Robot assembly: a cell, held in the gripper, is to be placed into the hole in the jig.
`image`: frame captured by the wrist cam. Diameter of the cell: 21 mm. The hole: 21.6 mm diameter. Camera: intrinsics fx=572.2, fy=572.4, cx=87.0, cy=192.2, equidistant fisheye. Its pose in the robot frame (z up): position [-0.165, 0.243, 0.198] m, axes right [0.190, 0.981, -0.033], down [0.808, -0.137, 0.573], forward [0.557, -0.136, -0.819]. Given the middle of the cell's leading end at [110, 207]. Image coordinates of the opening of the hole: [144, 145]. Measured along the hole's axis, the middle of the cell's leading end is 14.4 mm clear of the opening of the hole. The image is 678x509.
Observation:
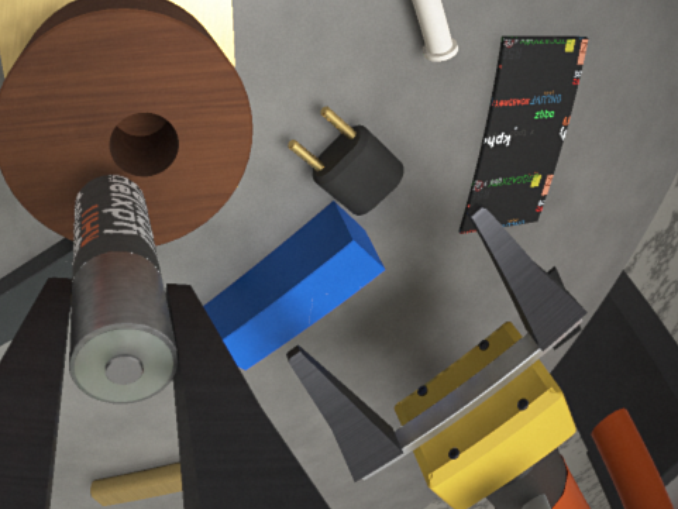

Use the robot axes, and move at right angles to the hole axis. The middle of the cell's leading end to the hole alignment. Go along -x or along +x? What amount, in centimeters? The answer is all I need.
1.18 cm -x
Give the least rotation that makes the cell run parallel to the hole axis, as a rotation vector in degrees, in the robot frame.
[4, 3, 0]
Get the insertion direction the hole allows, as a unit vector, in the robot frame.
[0.13, -0.01, -0.99]
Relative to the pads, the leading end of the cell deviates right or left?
Left
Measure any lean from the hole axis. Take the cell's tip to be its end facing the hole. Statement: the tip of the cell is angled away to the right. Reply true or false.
false
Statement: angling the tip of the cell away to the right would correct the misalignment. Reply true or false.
true
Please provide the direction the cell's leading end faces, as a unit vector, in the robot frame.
[0.17, -0.07, -0.98]
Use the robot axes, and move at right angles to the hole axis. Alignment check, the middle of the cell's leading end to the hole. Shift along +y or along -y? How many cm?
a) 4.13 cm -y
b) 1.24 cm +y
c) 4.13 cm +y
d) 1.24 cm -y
b
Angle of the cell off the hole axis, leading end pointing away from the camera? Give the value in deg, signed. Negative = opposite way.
+3
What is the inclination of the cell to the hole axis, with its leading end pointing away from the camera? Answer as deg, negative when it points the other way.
+3
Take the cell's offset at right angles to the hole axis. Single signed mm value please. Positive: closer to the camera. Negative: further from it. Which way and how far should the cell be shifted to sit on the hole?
13.4
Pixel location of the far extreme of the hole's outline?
[144, 176]
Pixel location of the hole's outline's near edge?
[143, 112]
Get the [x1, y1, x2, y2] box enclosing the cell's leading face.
[75, 174, 145, 238]
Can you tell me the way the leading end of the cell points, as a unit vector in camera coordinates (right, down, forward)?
[0.00, -0.41, 0.91]
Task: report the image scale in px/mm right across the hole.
3.2
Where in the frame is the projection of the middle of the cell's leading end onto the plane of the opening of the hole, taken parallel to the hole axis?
[111, 185]
